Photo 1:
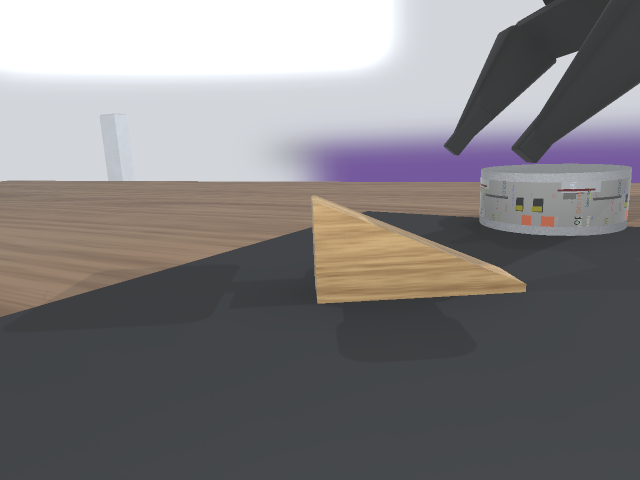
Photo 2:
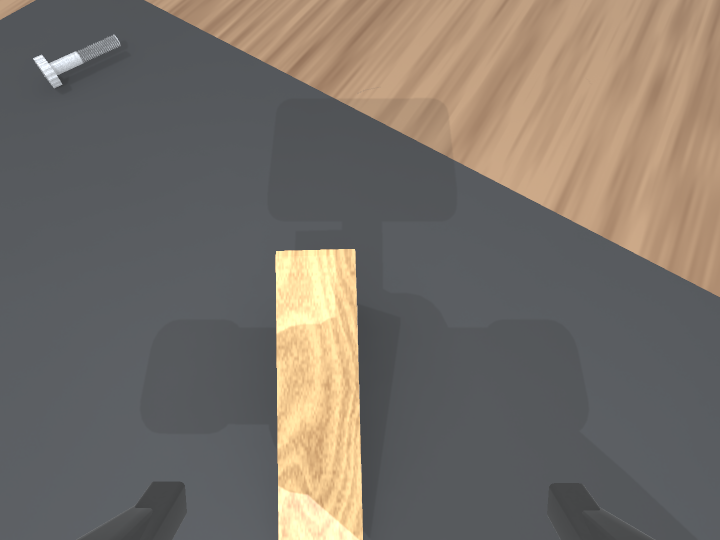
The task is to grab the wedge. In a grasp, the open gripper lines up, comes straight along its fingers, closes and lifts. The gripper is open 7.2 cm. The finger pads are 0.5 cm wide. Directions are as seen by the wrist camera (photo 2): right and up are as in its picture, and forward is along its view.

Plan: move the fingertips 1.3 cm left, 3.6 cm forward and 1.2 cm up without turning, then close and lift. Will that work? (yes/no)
no

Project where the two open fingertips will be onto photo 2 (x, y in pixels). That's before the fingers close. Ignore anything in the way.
(187, 392) and (449, 393)

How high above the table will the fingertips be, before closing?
2.6 cm
